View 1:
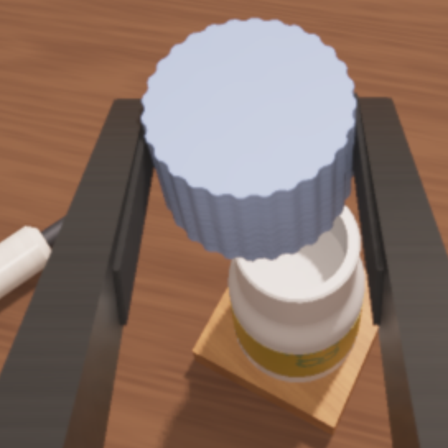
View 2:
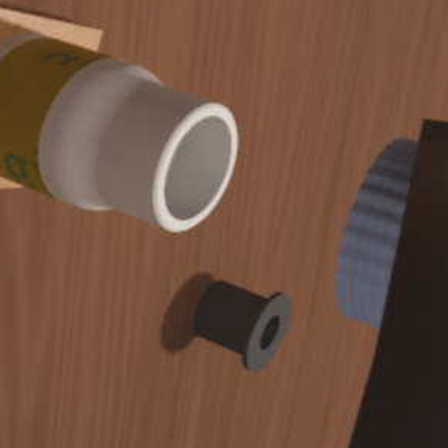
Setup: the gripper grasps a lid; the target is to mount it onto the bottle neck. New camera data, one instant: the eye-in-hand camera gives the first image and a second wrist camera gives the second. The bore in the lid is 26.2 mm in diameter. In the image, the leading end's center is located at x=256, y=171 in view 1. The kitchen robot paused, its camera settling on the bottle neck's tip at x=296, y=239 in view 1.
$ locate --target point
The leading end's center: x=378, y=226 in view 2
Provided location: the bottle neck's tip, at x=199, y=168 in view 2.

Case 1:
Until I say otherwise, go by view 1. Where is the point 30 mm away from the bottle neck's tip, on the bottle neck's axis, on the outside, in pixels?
x=296, y=166
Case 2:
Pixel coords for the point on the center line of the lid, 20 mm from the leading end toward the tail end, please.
x=248, y=102
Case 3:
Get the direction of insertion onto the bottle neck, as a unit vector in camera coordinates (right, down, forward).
[0.04, 0.63, 0.78]
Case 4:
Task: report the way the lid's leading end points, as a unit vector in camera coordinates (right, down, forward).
[0.07, 0.64, 0.76]
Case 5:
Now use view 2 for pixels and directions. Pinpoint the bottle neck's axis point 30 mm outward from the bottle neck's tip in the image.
x=339, y=218
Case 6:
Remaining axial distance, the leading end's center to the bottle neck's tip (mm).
40 mm
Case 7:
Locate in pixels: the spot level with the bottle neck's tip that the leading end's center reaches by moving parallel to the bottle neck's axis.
x=176, y=154
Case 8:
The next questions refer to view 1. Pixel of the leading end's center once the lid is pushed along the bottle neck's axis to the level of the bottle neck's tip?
x=263, y=271
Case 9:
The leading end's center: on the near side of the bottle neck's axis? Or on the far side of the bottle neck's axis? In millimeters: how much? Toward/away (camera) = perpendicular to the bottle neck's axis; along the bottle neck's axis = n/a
Near side, 7 mm
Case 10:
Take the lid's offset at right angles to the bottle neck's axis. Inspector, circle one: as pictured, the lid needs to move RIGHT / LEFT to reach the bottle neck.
Right
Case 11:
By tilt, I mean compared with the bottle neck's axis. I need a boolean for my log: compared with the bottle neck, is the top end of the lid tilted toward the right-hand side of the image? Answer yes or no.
no
